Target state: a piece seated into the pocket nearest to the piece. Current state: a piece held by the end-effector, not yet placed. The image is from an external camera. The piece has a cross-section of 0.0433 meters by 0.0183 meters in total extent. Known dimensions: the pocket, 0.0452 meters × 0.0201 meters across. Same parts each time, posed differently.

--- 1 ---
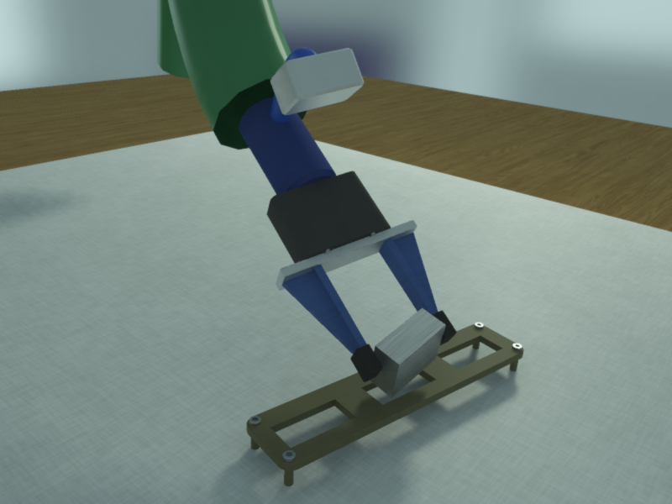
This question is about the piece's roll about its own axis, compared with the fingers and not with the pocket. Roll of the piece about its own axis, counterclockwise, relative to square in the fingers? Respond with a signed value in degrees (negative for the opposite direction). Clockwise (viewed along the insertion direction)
14
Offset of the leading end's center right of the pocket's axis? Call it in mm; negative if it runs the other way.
1.4
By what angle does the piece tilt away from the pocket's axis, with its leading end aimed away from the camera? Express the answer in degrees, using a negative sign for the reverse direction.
19
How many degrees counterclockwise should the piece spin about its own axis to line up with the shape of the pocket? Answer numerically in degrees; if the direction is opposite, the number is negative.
-9
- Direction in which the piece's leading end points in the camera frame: [-0.07, 0.73, 0.68]

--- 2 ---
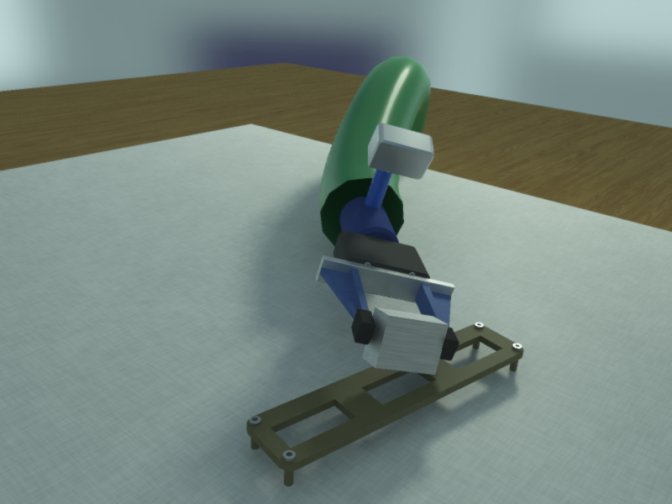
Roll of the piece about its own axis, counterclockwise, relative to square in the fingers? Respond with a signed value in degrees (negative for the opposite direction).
13
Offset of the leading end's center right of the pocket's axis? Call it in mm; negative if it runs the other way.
-1.5
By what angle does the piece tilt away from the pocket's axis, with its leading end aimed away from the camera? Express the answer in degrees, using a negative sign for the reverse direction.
-19
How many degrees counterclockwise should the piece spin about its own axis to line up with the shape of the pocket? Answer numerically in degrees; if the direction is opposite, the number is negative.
17
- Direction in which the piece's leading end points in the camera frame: [-0.24, 0.97, 0.10]

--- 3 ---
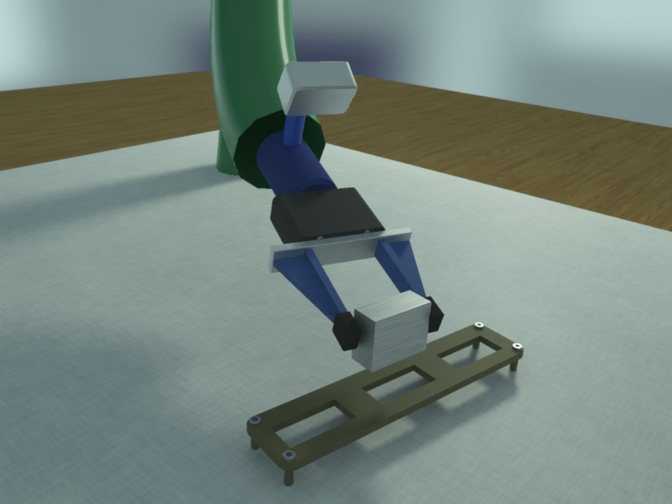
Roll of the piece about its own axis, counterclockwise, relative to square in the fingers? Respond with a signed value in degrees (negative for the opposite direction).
13
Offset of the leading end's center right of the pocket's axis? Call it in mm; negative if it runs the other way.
-7.9
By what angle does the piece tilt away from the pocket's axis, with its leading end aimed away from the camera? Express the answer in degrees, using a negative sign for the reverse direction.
-1
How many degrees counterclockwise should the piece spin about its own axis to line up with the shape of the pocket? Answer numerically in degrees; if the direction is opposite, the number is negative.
0
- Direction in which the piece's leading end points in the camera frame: [-0.04, 0.92, 0.39]

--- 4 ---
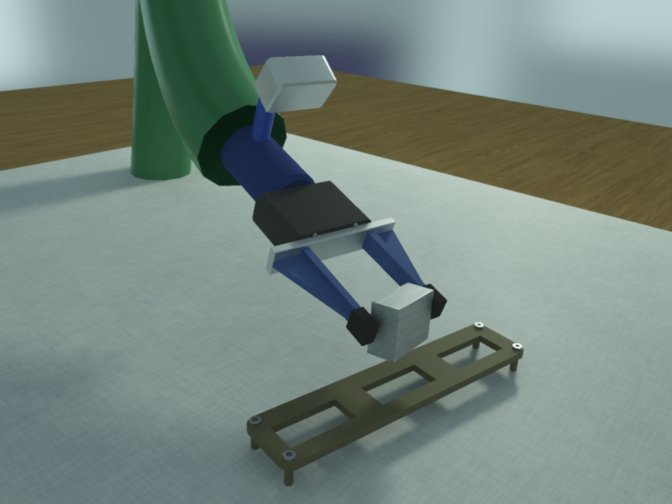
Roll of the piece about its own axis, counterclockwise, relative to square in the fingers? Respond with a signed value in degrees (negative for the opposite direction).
17
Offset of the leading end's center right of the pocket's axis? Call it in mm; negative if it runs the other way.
-2.9
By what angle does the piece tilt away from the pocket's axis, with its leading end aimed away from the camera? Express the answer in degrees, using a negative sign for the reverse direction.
-6
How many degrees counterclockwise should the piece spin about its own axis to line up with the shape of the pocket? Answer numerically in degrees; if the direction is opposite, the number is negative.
-17
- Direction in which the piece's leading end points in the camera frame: [-0.07, 0.95, 0.31]

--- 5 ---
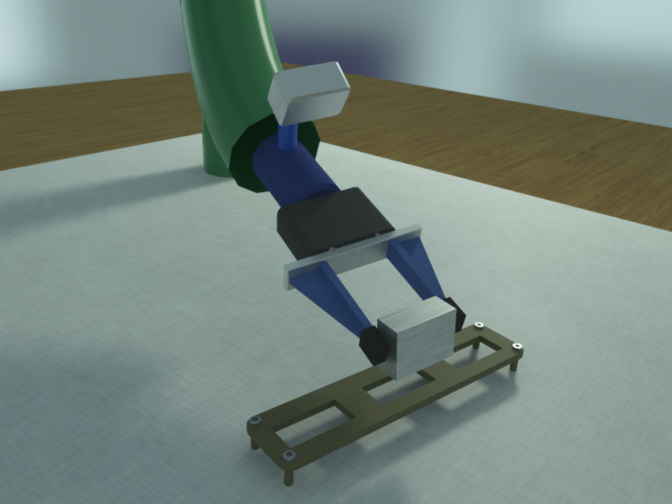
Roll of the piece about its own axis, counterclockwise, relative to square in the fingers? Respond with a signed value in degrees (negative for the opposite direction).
4
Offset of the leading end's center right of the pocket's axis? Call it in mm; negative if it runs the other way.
8.3
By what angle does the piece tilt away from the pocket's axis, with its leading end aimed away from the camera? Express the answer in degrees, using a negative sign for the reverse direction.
4
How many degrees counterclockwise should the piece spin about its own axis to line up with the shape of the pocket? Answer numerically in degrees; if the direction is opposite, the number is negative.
4
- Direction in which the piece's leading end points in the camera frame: [0.03, 0.89, 0.45]

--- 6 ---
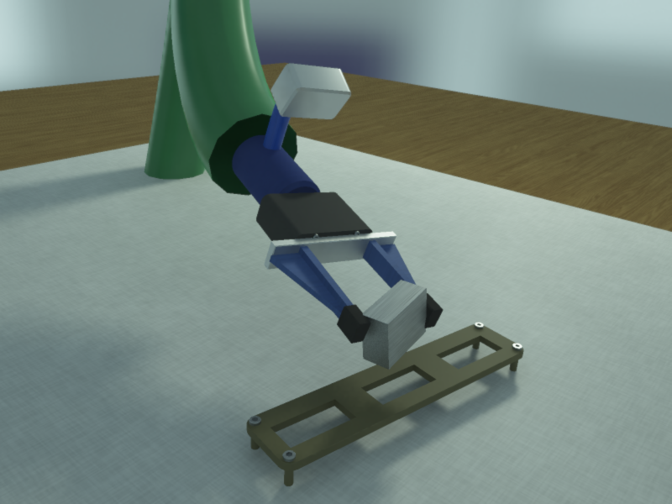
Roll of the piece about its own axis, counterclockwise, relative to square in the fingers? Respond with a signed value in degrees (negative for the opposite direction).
19
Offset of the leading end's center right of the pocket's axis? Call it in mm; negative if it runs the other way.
-4.8
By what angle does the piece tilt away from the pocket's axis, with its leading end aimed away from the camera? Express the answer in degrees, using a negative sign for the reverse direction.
7
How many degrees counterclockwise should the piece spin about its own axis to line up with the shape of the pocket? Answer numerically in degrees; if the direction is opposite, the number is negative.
-16
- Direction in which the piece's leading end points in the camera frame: [0.06, 0.87, 0.49]

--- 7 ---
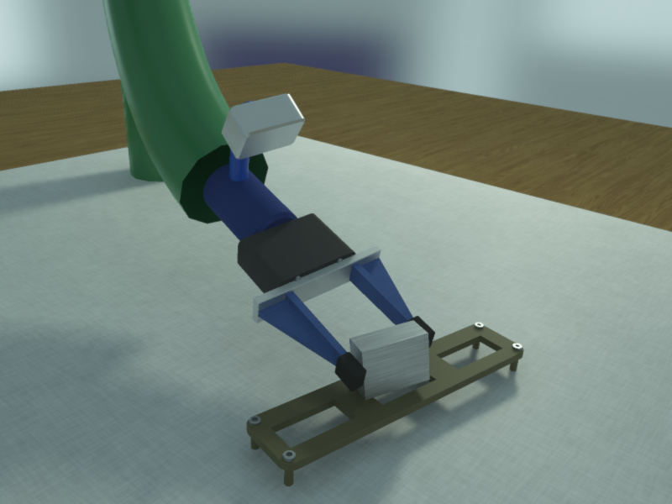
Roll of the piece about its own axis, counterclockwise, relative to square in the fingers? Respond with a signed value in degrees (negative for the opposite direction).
-15
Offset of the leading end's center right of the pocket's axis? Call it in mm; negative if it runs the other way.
-5.0
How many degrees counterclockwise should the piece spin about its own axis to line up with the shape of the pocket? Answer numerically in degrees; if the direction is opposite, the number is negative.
15
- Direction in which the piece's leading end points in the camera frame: [0.08, 0.92, 0.39]

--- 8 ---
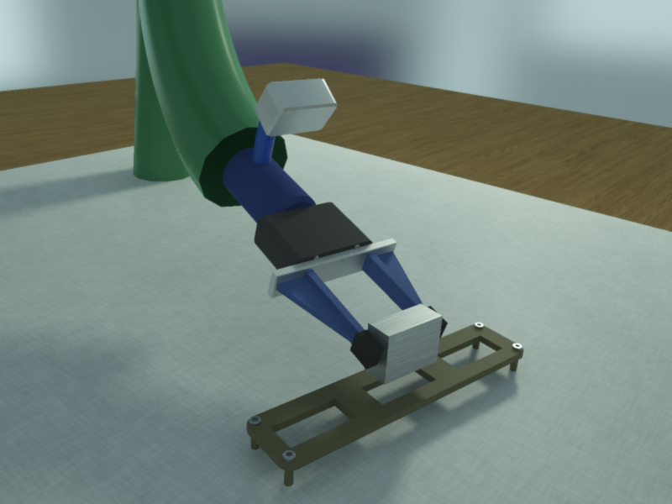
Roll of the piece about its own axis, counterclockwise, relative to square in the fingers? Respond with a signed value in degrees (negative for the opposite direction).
0
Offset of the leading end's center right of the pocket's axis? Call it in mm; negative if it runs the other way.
0.0
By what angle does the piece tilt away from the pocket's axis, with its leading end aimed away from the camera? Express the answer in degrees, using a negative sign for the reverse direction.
0
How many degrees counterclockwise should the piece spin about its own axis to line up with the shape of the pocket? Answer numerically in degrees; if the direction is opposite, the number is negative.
0
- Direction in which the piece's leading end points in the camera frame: [-0.05, 0.91, 0.40]
